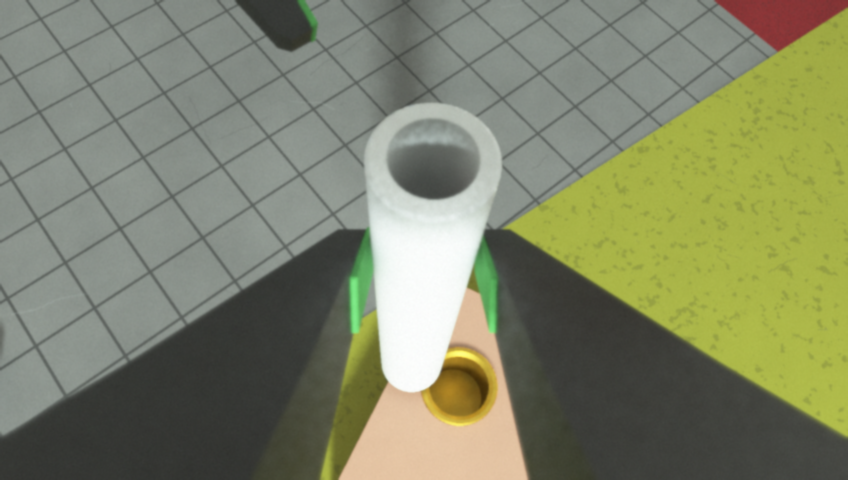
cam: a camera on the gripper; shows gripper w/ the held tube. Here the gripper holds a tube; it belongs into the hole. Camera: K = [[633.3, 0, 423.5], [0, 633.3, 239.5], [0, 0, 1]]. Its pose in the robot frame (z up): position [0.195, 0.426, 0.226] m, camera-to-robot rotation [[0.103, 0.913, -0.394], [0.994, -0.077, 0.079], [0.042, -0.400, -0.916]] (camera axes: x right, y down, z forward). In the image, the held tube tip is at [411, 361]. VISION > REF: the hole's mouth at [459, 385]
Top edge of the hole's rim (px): [458, 355]
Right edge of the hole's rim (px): [489, 385]
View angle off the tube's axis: 12.8°
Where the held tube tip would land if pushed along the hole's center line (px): [411, 363]
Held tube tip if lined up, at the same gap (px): [460, 383]
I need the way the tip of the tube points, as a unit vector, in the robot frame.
[0.00, 0.00, -1.00]
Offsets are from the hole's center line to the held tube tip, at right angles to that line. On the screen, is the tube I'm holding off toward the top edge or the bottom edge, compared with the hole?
top
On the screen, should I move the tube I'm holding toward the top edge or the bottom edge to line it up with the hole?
bottom
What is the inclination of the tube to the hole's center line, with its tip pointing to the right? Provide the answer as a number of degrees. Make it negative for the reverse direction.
0.0
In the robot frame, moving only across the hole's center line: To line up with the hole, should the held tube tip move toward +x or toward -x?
+x
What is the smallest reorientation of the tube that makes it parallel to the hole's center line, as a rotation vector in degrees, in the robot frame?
[0, 0, 0]
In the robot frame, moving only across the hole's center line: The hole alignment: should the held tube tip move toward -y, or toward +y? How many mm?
+y, 14 mm
